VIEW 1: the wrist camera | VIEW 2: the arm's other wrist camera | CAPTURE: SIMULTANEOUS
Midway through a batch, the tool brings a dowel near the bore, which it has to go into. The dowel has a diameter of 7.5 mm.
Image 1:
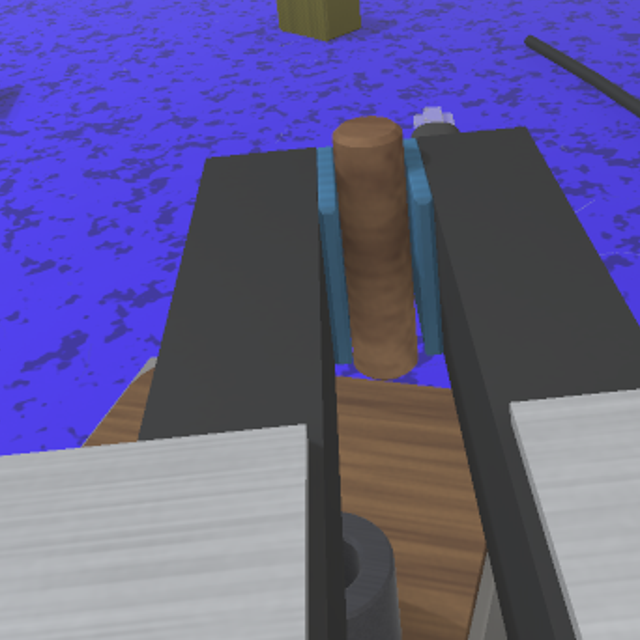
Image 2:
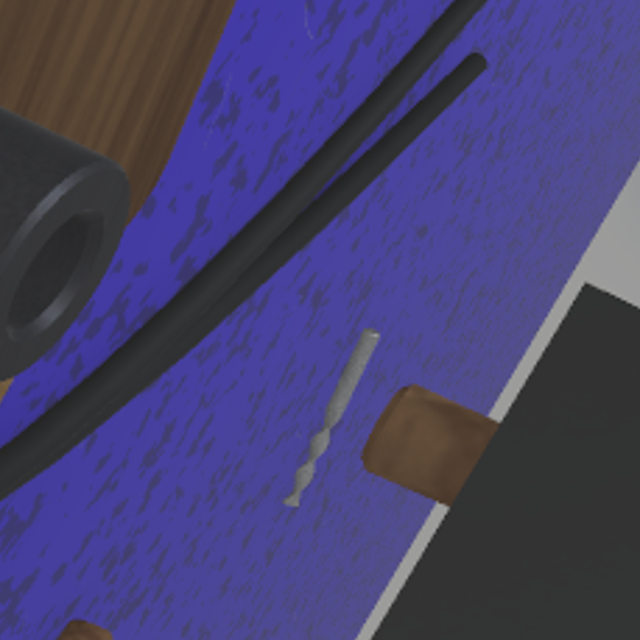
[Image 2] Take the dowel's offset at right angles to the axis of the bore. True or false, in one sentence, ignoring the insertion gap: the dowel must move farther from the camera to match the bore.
False, it must not move farther from the camera.
